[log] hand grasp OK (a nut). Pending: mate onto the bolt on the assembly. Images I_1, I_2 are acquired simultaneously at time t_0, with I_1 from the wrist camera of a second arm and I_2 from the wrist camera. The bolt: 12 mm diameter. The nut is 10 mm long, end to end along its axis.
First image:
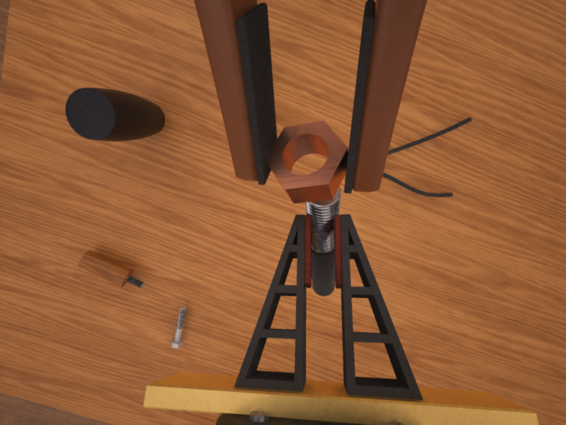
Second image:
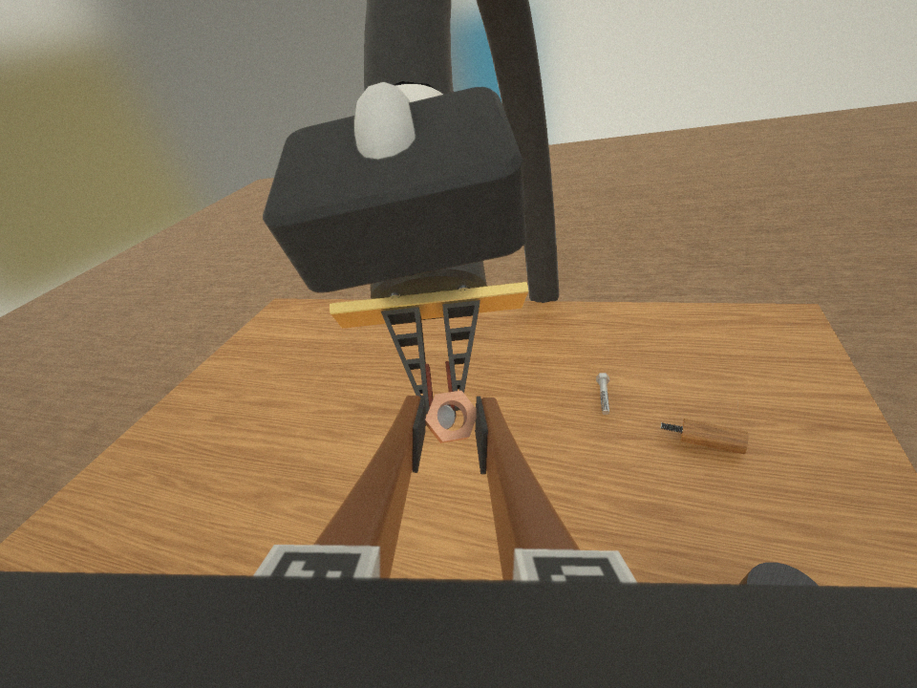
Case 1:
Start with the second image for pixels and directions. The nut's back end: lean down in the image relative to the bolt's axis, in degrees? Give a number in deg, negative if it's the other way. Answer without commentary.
-10

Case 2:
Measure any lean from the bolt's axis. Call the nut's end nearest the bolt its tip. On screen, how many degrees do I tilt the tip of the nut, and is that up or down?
10°, up

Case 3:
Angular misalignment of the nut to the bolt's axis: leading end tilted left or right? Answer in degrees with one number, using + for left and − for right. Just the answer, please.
6

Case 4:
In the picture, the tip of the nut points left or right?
left

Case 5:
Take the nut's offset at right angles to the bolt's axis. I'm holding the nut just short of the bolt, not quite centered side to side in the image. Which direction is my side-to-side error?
Rightward.

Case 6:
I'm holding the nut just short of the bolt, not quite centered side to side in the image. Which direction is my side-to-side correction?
Leftward.

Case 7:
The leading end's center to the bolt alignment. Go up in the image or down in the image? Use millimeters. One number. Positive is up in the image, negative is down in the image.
0.1
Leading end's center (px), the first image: (311, 171)
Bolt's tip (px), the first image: (322, 190)
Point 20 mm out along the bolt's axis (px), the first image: (321, 149)
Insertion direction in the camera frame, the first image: [0.12, 0.49, 0.86]
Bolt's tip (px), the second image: (442, 417)
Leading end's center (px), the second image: (449, 418)
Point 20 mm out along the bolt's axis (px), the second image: (441, 419)
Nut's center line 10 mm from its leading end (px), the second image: (452, 415)
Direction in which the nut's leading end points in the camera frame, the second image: [-0.13, 0.30, 0.94]
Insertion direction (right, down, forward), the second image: [-0.02, 0.14, 0.99]
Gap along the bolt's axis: 9.6 mm
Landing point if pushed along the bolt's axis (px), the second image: (449, 417)
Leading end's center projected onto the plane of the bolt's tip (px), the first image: (312, 189)
